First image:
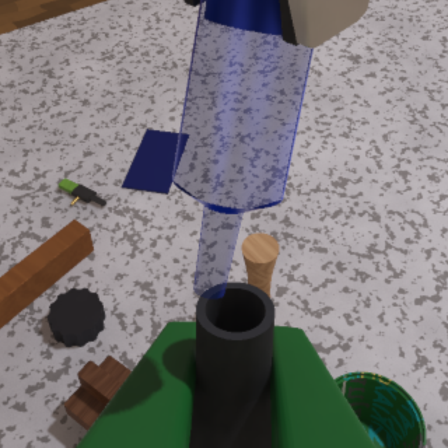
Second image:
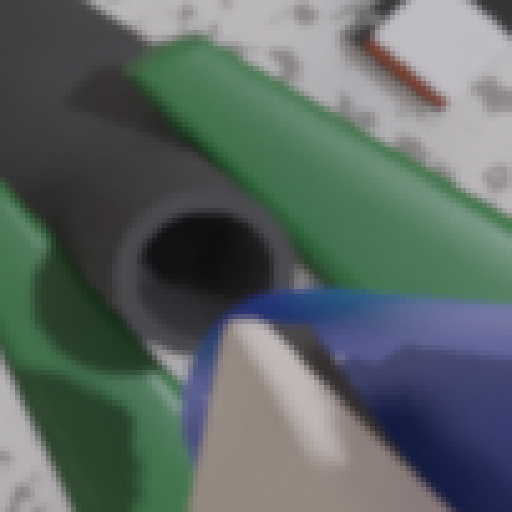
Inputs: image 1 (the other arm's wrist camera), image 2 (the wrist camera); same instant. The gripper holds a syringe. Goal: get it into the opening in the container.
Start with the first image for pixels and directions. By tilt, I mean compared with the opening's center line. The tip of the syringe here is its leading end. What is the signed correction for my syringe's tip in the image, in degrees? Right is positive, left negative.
8.5°
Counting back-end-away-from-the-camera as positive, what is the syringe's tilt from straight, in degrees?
14.3 degrees
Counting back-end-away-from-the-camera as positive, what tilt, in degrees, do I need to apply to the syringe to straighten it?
-14.3 degrees
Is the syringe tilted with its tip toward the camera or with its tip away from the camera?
It's tilted 14.3° with its tip toward the camera.
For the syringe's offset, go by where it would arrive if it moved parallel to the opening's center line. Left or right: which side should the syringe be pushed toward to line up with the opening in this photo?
right
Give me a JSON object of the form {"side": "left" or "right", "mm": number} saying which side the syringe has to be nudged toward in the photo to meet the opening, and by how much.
{"side": "right", "mm": 4}
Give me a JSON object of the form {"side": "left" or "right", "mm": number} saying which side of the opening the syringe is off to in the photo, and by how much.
{"side": "left", "mm": 4}
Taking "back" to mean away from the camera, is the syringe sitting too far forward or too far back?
too far forward
